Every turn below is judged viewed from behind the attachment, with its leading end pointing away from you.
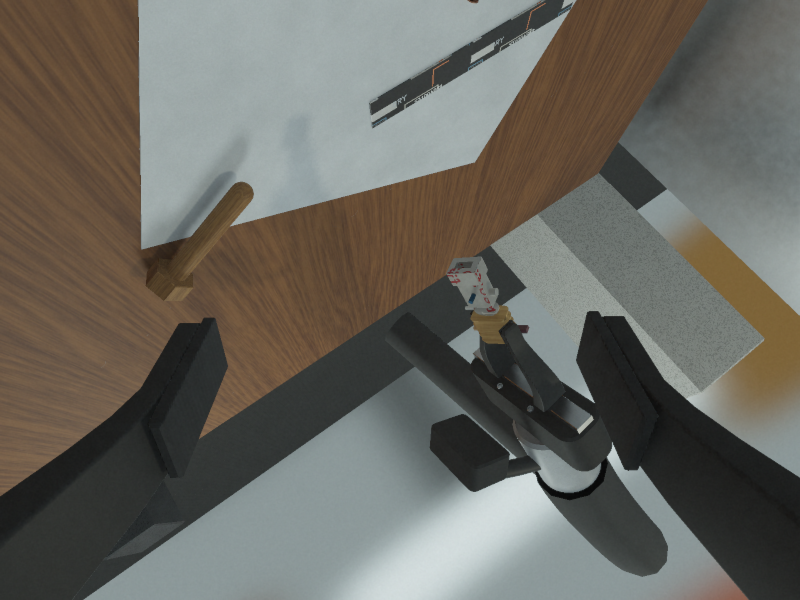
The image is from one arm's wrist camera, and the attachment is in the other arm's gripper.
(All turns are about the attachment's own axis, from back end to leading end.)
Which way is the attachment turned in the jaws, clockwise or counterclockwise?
Clockwise
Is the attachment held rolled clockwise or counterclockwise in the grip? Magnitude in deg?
30° clockwise
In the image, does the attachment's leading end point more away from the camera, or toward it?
Toward
